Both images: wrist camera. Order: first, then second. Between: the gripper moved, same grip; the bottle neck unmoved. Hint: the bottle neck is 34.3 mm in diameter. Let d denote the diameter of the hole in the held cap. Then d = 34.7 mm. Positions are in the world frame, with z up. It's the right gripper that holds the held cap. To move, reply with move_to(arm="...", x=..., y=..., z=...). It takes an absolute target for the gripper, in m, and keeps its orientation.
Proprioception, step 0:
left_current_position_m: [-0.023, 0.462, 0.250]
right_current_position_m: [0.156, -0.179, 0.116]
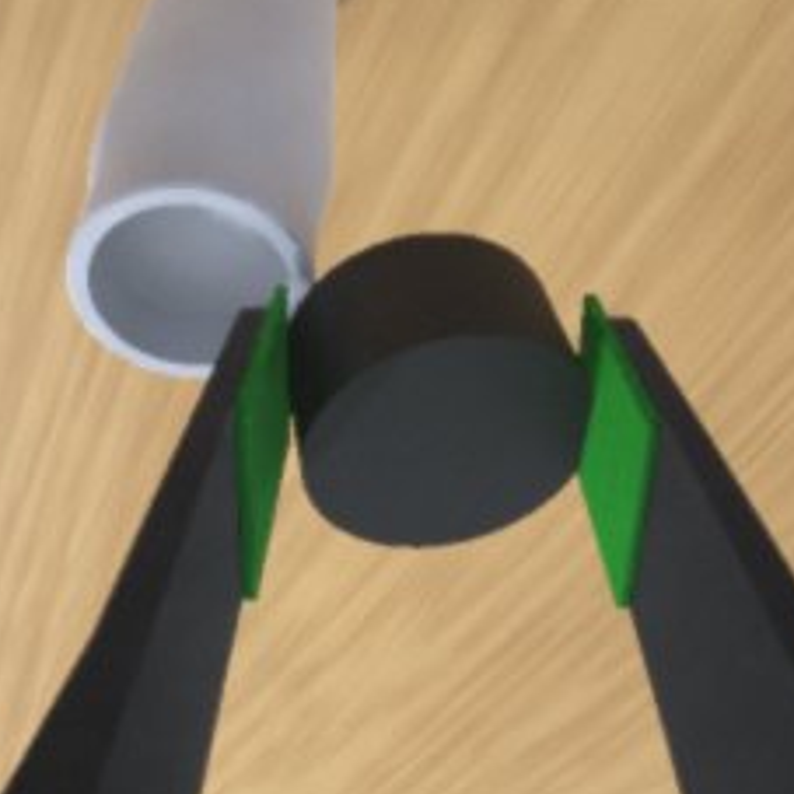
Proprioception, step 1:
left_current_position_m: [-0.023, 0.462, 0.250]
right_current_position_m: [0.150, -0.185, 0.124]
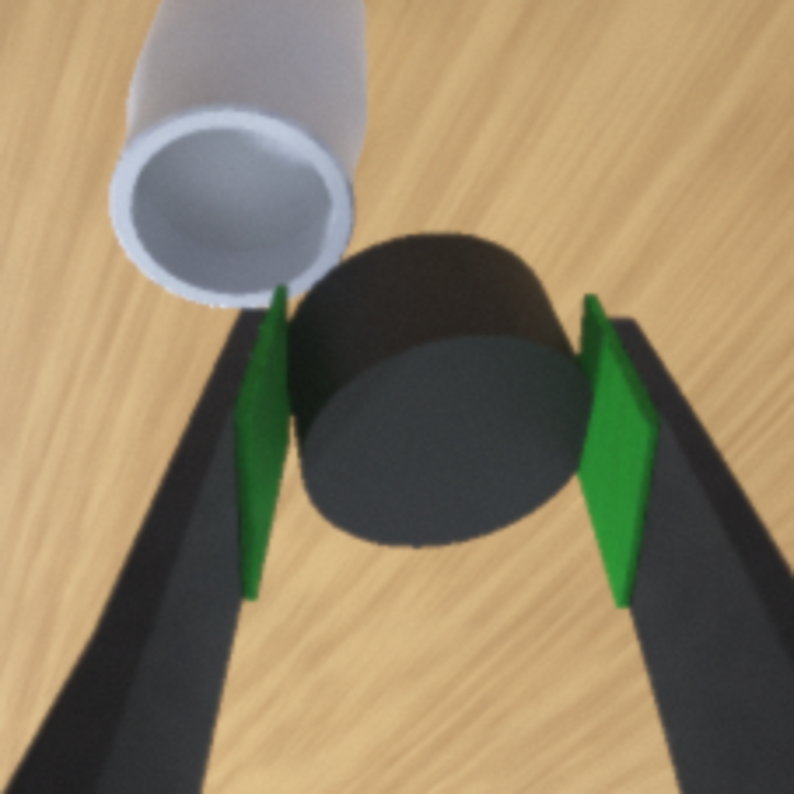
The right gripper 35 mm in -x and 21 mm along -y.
move_to(arm="right", x=0.115, y=-0.206, z=0.124)
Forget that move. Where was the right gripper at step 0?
[0.156, -0.179, 0.116]
